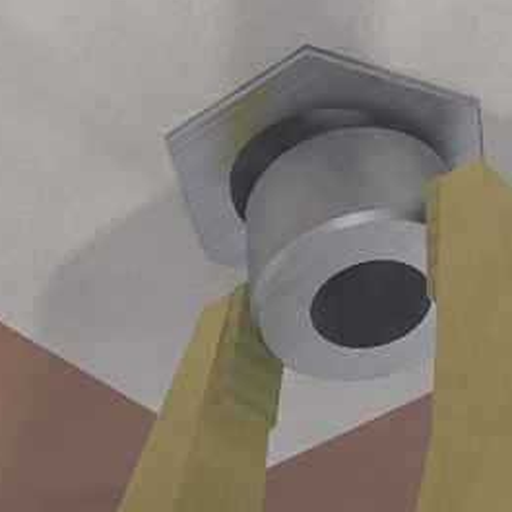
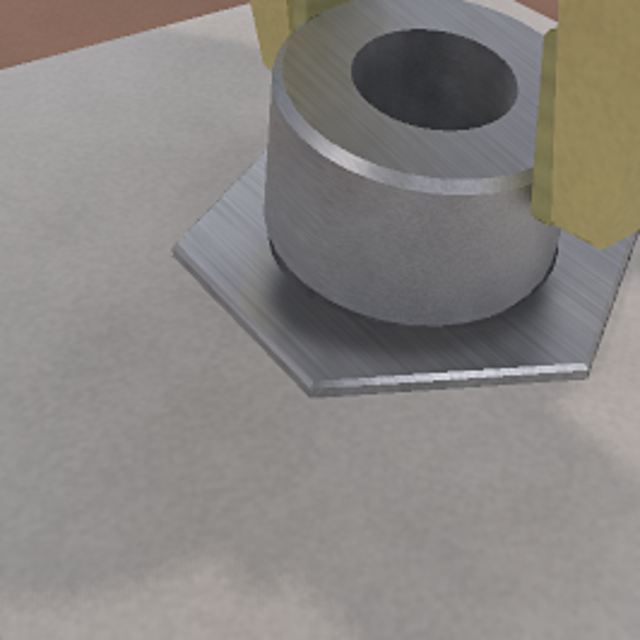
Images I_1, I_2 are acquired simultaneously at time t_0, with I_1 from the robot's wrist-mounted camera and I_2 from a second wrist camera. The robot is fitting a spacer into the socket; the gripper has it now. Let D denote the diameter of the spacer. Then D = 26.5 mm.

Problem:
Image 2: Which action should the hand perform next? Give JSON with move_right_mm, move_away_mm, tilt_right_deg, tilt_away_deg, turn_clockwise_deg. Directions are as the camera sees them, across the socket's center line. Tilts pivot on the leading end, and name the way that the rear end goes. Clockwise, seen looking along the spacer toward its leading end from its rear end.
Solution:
{"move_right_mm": 0.3, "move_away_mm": 2.1, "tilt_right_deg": -5, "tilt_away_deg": 8, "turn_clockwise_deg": 0}
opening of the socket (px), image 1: (336, 189)
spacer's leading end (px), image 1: (352, 213)
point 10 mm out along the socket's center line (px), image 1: (334, 250)
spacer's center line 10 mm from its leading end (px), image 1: (365, 271)
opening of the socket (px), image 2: (412, 230)
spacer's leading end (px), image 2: (410, 211)
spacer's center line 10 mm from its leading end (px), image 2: (426, 126)
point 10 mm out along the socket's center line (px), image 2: (418, 139)
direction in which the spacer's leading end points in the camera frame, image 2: [-0.10, 0.78, 0.62]
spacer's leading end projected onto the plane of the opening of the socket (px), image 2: (408, 244)
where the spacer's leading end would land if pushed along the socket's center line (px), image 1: (352, 192)
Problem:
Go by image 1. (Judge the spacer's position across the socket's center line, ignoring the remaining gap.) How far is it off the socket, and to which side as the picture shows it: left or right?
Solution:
2.1 mm to the right
